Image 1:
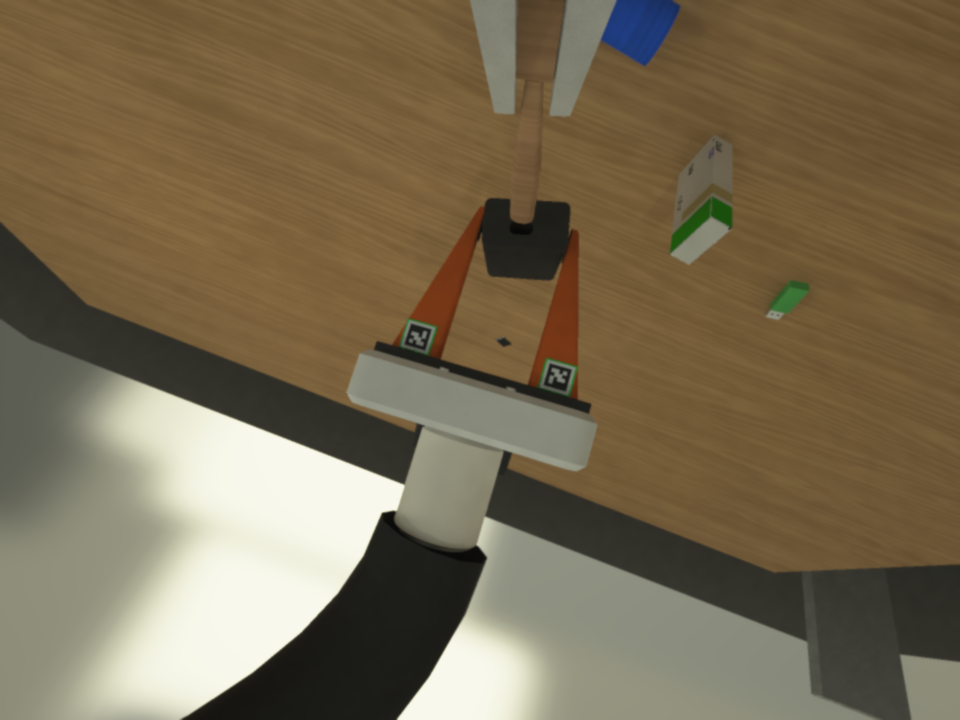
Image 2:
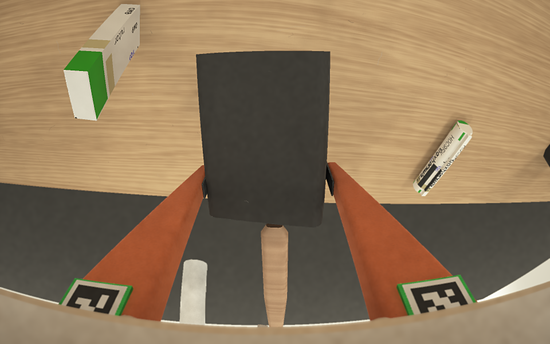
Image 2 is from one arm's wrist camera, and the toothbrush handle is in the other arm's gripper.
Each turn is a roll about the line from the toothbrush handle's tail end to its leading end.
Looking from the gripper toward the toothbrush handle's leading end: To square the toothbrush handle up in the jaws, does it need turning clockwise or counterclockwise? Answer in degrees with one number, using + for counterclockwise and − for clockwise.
6
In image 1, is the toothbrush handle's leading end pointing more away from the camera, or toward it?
Away
